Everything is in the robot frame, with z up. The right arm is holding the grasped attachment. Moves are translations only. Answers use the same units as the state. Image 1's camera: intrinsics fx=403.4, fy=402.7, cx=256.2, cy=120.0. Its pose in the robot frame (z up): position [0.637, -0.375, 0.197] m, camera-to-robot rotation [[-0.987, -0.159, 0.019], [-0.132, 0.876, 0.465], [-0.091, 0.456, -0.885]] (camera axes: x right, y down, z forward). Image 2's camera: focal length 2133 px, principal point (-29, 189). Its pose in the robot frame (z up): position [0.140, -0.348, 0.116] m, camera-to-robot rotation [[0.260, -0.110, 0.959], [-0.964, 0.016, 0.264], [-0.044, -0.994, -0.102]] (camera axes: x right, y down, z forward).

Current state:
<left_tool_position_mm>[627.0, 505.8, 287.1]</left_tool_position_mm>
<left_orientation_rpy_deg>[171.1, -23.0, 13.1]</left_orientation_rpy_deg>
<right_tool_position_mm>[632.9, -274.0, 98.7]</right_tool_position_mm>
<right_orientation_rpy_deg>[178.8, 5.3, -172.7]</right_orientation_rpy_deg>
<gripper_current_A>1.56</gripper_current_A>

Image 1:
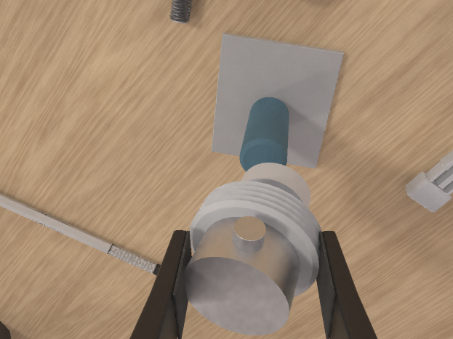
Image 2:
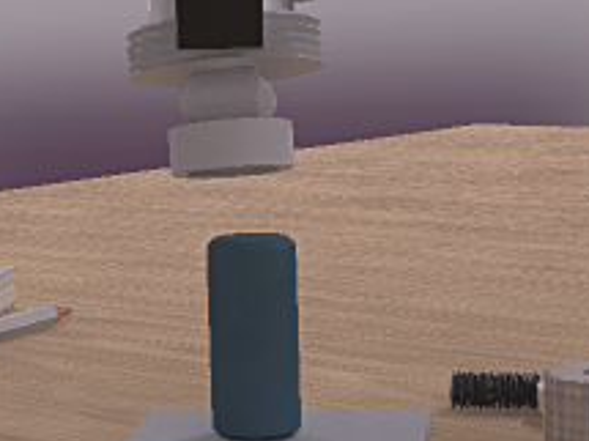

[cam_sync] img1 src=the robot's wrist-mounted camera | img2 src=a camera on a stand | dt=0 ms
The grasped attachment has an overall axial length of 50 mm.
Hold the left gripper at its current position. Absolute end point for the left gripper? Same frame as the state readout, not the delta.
[627.0, 505.8, 287.1]
